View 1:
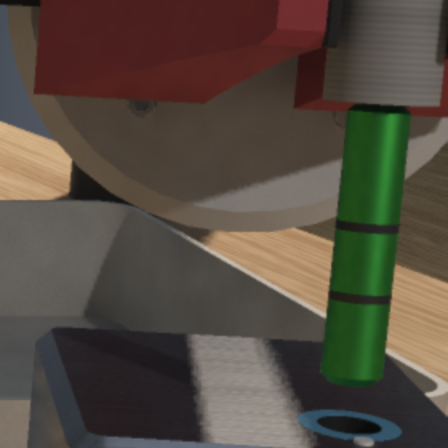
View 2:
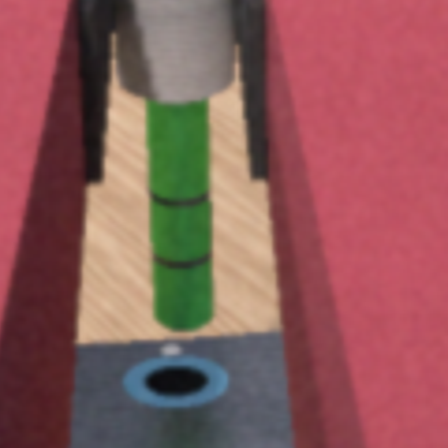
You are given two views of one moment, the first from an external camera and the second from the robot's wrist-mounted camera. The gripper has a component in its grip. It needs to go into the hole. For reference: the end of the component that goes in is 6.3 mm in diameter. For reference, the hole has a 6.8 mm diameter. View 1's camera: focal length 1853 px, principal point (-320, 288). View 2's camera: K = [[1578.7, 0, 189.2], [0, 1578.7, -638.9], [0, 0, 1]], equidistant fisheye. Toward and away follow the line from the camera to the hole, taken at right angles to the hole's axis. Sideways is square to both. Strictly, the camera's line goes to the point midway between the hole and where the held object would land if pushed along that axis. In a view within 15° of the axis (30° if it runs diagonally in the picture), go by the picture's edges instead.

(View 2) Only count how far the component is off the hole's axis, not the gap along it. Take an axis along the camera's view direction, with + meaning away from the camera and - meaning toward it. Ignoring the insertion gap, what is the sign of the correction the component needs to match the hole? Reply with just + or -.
-

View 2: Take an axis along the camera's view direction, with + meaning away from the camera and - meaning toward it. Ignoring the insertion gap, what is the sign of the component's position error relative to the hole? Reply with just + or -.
+

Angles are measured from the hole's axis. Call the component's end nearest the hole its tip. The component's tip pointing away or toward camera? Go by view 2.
away

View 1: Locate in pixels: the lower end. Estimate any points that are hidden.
(350, 382)

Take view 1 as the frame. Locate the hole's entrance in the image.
(349, 425)

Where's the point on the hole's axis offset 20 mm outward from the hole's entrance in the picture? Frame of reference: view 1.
(371, 247)

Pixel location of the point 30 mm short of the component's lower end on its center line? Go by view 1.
(380, 102)

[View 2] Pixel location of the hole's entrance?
(176, 381)

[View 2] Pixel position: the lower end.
(184, 321)

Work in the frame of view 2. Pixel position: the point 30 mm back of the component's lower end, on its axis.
(176, 76)

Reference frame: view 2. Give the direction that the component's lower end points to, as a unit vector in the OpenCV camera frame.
[0.02, 1.00, 0.00]

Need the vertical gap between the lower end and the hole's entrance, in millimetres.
5.7 mm

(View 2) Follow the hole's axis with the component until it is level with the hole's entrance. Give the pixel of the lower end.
(185, 365)

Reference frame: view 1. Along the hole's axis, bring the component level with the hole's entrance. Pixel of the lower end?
(344, 433)

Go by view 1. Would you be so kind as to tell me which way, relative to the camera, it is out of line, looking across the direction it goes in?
Toward the camera

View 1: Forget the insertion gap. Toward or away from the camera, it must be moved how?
Away from the camera
